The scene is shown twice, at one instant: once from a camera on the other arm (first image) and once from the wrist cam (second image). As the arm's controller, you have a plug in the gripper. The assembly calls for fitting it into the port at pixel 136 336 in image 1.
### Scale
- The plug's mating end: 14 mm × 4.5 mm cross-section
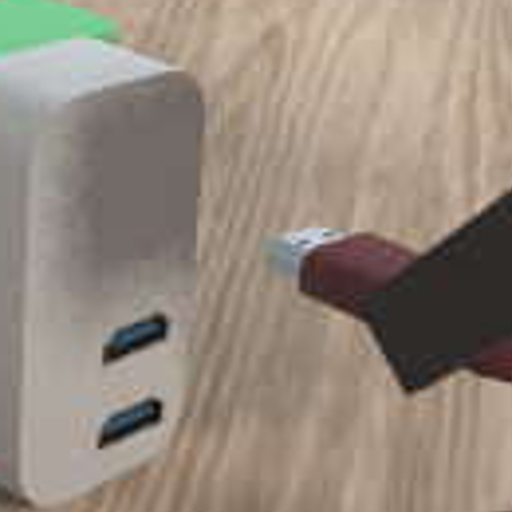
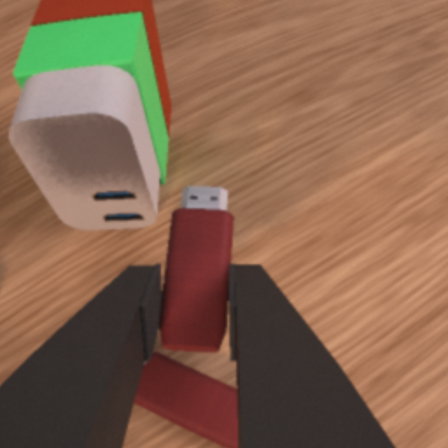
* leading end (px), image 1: (294, 243)
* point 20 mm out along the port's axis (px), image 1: (235, 381)
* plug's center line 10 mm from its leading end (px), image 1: (340, 264)
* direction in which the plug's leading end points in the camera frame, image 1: [-0.73, -0.36, 0.58]
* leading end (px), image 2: (205, 190)
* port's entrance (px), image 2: (113, 195)
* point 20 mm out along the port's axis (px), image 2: (107, 248)
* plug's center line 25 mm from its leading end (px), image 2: (198, 263)
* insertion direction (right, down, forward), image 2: [0.00, -0.93, 0.37]
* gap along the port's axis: 5 mm
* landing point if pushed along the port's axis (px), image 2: (205, 177)
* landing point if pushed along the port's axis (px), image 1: (272, 234)

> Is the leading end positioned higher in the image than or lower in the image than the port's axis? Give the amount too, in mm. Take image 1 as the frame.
23 mm higher

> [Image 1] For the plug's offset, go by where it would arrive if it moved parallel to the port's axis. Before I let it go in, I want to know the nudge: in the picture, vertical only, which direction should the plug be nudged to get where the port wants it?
Down

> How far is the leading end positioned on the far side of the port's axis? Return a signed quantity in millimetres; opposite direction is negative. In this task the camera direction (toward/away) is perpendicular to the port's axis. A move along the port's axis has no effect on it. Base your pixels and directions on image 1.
23

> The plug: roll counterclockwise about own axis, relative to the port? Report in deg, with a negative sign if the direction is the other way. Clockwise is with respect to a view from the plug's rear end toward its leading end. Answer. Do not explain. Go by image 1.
-2

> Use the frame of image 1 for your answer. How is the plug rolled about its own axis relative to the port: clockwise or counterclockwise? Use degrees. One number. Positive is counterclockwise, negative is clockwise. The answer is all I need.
-2

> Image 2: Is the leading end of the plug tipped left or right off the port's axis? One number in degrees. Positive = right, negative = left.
4
